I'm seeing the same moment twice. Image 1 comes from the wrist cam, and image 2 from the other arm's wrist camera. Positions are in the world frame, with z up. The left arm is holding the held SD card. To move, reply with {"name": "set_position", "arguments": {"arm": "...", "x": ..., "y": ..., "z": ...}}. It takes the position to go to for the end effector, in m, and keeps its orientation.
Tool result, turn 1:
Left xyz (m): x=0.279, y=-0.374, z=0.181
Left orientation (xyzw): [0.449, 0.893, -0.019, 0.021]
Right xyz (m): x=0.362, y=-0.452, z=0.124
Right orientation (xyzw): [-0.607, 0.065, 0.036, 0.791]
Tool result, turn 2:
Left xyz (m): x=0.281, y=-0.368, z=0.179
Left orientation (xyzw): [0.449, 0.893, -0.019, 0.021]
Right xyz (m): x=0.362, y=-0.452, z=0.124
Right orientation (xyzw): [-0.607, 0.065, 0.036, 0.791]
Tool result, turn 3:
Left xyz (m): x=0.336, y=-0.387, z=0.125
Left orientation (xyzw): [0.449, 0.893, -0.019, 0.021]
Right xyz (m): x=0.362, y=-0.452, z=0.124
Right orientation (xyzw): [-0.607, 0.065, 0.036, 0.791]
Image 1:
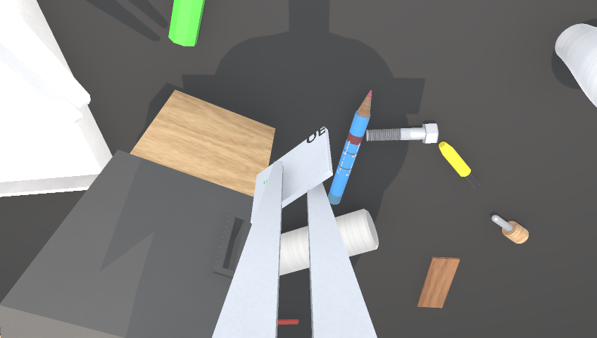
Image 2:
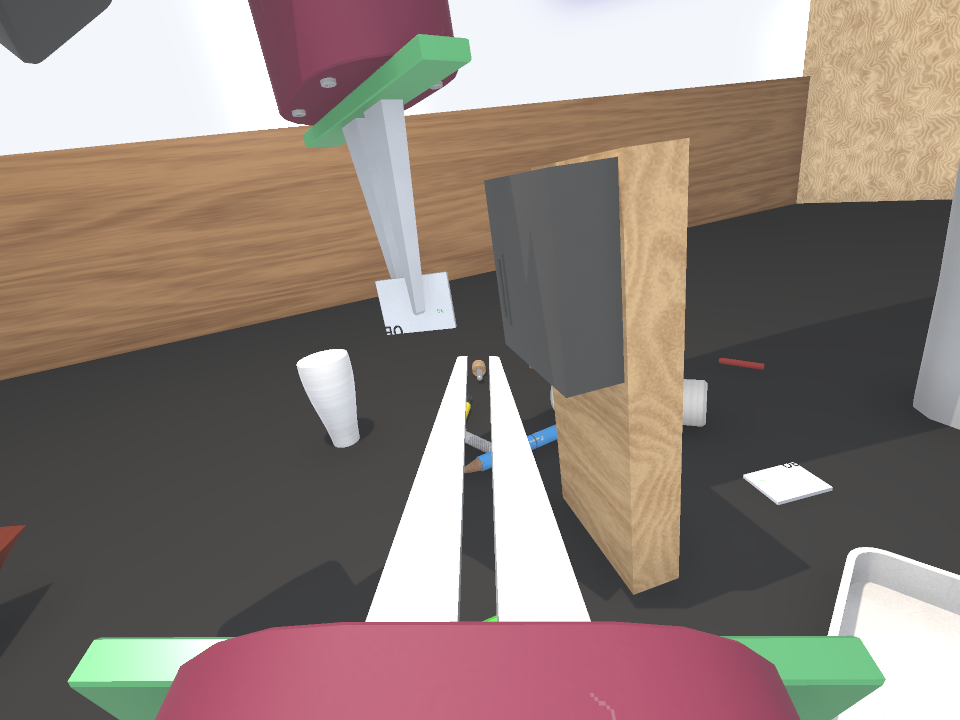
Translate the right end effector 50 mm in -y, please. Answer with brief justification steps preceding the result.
Now at x=0.362, y=-0.452, z=0.124
Move by x=0.000, y=-0.050, z=0.000
x: 0.362 + 0.000 = 0.362
y: -0.452 - 0.050 = -0.502
z: 0.124 + 0.000 = 0.124
Answer: {"name": "set_position", "arguments": {"arm": "right", "x": 0.362, "y": -0.502, "z": 0.124}}
